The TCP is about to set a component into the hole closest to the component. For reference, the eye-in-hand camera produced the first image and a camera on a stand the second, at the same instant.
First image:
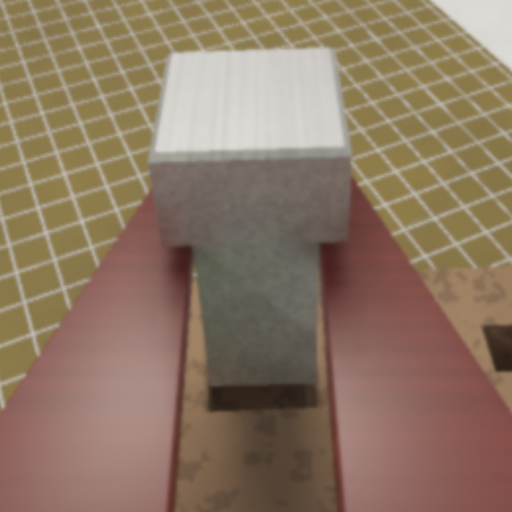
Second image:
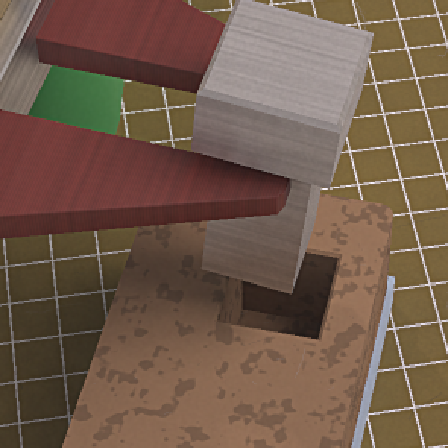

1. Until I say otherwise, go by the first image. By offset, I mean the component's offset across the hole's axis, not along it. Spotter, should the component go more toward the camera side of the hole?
No
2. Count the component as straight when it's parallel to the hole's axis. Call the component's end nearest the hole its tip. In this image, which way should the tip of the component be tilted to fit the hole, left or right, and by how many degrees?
Left, 2 degrees
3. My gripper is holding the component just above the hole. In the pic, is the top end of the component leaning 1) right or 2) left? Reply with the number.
2
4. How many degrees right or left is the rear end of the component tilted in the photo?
2° left.
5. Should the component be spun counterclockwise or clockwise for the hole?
Counterclockwise
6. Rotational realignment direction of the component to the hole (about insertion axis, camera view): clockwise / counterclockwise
counterclockwise
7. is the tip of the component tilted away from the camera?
no
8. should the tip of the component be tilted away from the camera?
yes
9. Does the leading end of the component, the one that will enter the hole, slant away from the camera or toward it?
toward
